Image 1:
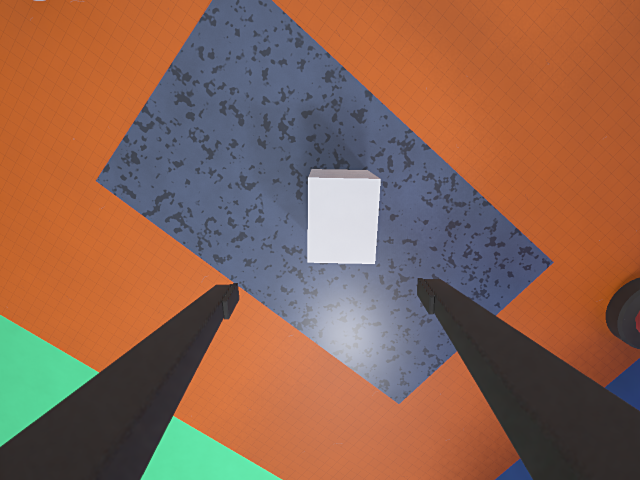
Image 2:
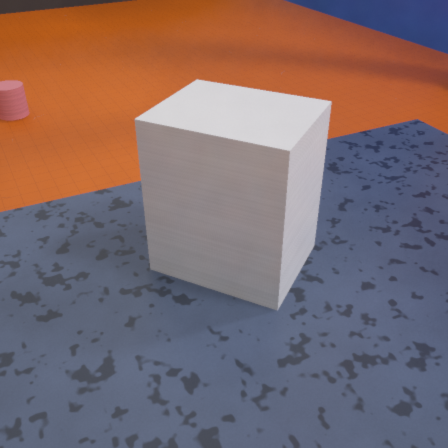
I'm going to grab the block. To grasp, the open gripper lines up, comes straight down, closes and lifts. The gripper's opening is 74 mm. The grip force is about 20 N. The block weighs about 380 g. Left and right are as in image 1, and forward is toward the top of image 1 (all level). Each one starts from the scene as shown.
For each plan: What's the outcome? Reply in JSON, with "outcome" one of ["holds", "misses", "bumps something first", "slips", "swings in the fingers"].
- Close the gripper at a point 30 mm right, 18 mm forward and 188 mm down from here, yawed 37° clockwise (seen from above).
{"outcome": "slips"}
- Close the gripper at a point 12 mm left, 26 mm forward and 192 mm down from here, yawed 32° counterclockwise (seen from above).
{"outcome": "slips"}
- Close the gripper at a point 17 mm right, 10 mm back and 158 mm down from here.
{"outcome": "misses"}
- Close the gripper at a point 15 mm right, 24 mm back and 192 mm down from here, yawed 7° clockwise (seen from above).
{"outcome": "holds"}
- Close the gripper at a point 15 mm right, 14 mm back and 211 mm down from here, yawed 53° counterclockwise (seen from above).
{"outcome": "bumps something first"}
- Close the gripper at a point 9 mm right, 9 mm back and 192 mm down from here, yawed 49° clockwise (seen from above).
{"outcome": "bumps something first"}
